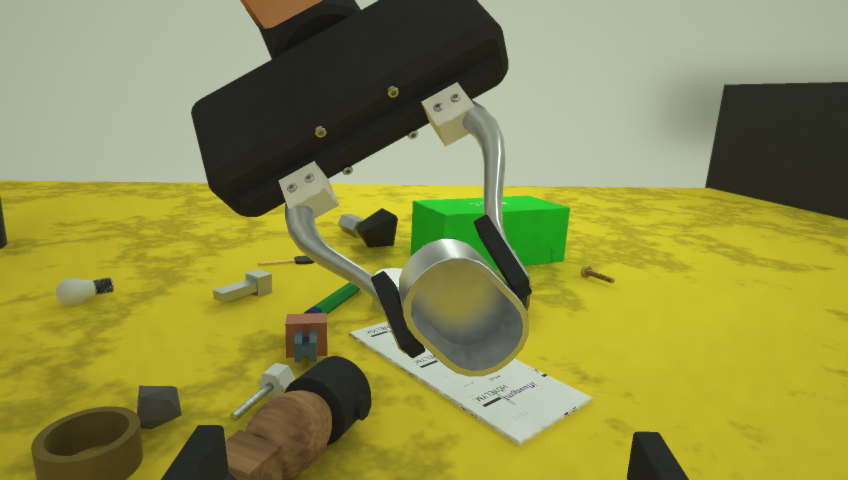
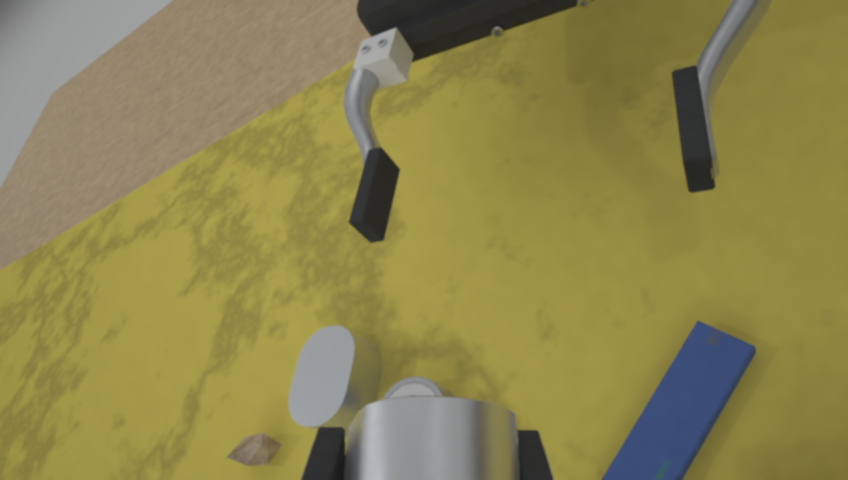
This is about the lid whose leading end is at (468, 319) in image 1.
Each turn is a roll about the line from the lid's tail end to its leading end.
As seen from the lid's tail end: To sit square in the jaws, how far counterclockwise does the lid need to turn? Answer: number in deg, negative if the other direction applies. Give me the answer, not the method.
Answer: 15
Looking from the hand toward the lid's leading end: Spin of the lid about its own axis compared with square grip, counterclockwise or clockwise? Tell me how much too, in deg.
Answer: Clockwise, 15 degrees
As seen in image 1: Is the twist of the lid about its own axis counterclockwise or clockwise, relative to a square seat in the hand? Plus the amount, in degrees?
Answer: Counterclockwise, 15 degrees
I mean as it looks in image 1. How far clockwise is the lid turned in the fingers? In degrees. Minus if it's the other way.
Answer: -15
